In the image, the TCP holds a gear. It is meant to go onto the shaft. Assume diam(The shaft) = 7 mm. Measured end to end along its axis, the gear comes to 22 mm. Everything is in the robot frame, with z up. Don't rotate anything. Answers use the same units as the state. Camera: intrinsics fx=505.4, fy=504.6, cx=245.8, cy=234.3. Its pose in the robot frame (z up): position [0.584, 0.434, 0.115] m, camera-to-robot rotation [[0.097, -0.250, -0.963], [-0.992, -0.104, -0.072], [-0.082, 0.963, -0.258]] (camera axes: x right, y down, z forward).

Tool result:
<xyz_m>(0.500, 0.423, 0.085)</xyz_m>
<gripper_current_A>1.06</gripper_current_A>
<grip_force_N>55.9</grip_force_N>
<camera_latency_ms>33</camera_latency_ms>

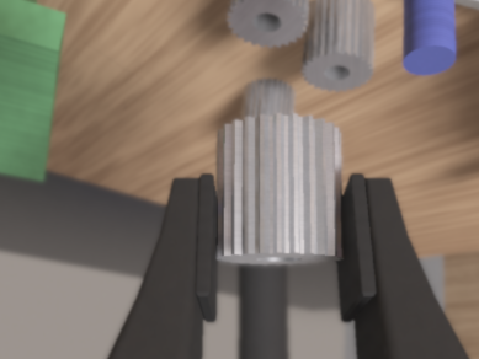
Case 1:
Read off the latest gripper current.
1.06 A

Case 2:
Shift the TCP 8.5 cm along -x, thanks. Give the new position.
(0.415, 0.423, 0.085)

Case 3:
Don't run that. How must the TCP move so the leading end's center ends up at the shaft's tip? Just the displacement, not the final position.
(0.023, -0.018, -0.003)
